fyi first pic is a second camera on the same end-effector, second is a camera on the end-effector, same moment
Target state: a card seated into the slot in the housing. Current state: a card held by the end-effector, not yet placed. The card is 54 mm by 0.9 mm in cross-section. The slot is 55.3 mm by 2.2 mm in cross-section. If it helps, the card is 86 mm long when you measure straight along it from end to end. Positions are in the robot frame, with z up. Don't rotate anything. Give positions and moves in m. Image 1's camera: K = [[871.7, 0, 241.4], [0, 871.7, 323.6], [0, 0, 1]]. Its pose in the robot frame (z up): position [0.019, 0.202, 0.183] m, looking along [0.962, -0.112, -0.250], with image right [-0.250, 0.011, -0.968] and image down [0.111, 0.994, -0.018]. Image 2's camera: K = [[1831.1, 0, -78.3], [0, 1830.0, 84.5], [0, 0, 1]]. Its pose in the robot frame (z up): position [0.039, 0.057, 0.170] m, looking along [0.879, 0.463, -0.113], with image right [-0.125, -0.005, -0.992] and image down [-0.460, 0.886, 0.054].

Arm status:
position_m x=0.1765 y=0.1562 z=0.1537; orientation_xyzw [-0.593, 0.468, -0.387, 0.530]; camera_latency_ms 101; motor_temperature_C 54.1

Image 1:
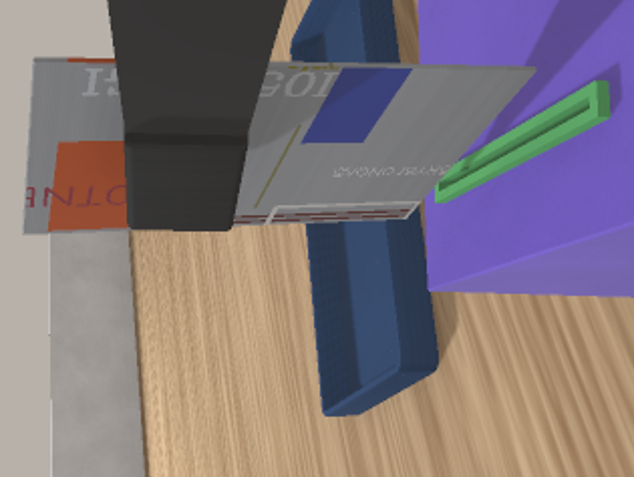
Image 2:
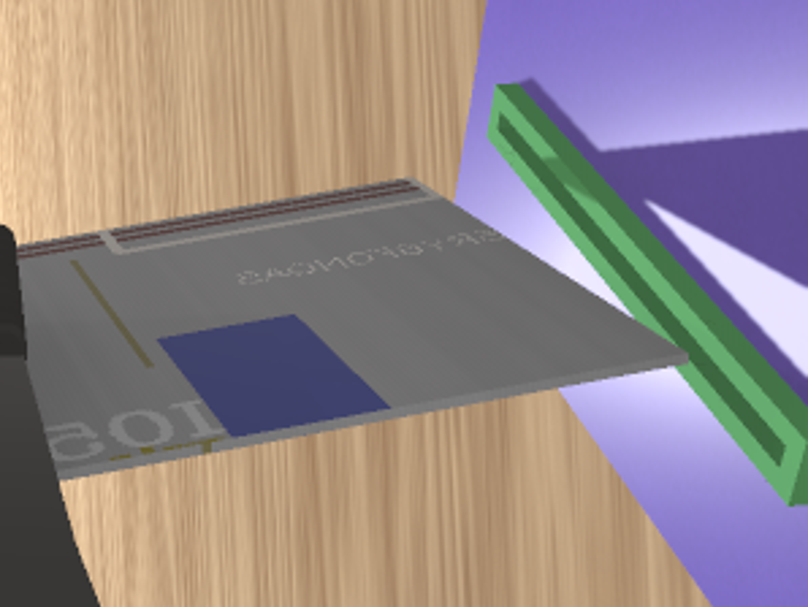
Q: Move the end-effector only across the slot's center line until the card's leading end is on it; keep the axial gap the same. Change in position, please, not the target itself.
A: x=-0.0025 y=-0.0001 z=0.0000
